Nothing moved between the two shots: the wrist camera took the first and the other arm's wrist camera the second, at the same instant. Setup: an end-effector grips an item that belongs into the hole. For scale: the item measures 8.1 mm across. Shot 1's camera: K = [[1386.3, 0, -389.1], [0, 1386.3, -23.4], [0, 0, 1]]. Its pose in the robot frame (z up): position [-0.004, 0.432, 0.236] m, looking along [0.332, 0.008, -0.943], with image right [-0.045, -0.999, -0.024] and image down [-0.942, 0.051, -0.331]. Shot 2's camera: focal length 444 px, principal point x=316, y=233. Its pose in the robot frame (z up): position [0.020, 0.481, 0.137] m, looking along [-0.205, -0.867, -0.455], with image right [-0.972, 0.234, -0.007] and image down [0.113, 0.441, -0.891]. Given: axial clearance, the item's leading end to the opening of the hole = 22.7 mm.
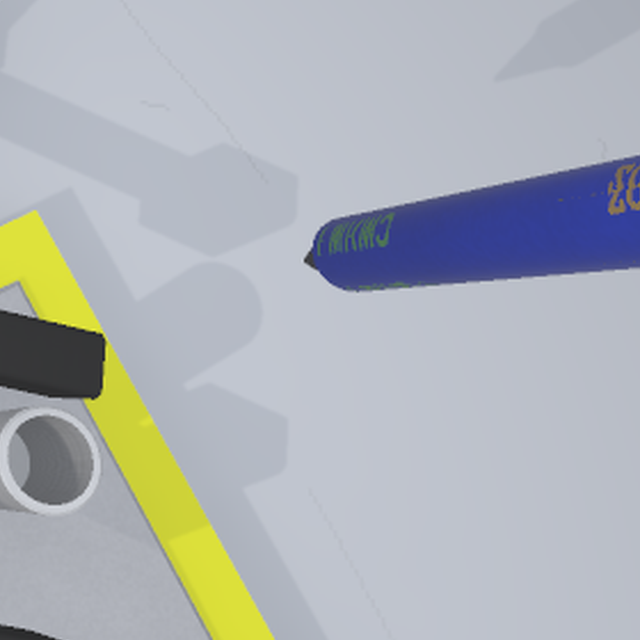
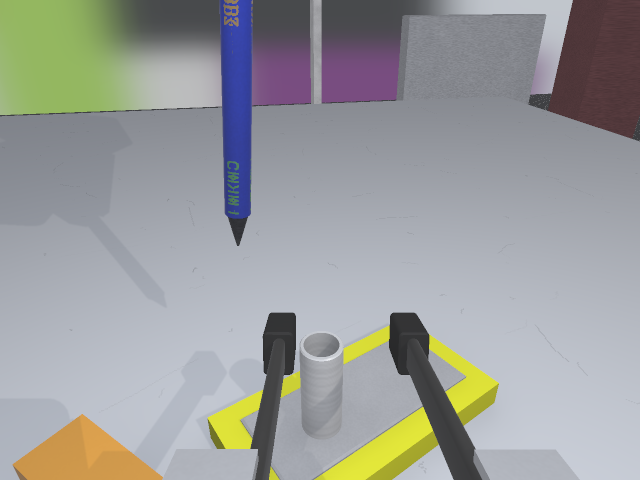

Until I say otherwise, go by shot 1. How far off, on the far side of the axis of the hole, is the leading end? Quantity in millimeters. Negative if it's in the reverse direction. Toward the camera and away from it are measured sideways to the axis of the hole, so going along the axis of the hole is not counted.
29.6
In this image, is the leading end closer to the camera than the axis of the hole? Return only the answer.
No
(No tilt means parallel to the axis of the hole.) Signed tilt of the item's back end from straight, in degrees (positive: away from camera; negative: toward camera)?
-4°
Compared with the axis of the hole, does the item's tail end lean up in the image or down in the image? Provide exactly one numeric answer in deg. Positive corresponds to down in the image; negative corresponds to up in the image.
4
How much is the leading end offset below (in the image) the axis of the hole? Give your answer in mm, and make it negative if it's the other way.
-17.2
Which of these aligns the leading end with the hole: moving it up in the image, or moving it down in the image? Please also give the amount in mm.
17.2 mm down
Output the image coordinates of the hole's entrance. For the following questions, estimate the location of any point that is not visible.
x=50, y=459
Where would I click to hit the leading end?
x=307, y=260
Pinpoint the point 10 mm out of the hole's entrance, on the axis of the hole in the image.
x=73, y=459
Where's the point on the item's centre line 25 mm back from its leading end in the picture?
x=407, y=246
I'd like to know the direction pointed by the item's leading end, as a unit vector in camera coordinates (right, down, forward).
[0.08, 0.26, 0.96]
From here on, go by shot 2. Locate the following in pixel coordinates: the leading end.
x=238, y=245
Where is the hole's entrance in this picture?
x=321, y=344
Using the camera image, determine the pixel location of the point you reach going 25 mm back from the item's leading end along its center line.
x=237, y=172
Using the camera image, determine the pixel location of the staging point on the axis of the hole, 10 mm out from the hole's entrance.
x=321, y=317
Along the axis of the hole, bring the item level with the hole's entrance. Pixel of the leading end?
x=243, y=303
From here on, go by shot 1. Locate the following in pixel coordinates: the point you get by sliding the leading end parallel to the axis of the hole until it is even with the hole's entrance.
x=230, y=284
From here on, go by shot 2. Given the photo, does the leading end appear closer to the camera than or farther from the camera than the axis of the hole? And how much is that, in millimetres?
24.2 mm farther
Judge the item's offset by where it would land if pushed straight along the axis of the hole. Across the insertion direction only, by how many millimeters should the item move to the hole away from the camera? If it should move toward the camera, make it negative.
-24.2 mm
